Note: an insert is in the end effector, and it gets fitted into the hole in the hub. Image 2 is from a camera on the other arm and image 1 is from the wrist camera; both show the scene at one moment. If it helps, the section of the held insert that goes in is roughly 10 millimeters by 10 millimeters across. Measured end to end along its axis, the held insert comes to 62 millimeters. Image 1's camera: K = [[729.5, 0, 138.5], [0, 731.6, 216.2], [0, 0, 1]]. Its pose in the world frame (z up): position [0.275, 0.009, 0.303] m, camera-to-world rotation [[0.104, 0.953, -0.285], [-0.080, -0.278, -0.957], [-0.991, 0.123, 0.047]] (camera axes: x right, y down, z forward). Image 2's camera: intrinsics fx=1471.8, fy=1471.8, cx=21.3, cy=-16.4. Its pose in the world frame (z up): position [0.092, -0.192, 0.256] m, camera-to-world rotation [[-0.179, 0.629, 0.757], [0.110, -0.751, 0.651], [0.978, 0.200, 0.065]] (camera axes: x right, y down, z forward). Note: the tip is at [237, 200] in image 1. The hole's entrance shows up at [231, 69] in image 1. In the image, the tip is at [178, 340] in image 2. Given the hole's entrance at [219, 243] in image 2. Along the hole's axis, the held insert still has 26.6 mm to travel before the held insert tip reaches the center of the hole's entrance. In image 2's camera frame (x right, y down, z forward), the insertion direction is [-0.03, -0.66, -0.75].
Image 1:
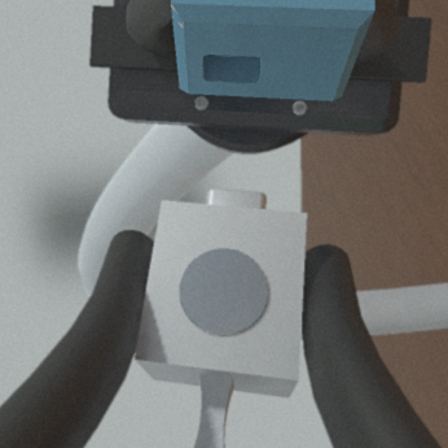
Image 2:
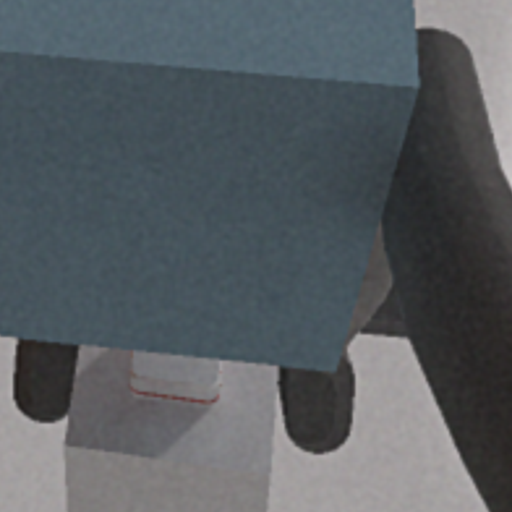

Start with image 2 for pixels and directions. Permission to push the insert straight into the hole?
Not yet. Tilt the insert's tail end 3 degrees toward the camera, pivoting on its tip. Roll it 3 degrees clockwise, as seen from its tail end. Shift the insert 3 mm right and 3 mm toward the camera. Then slide it straight in.
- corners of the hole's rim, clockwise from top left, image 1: [203, 54], [261, 57], [258, 84], [203, 81]
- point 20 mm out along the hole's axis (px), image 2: [205, 341]
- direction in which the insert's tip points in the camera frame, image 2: [-0.07, -0.62, -0.78]
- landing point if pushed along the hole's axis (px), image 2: [192, 211]
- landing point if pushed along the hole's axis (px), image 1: [247, 62]
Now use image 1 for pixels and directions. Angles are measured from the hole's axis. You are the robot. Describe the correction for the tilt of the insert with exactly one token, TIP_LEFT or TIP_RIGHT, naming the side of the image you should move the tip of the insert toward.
TIP_LEFT
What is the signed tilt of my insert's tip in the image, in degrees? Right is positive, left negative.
2°
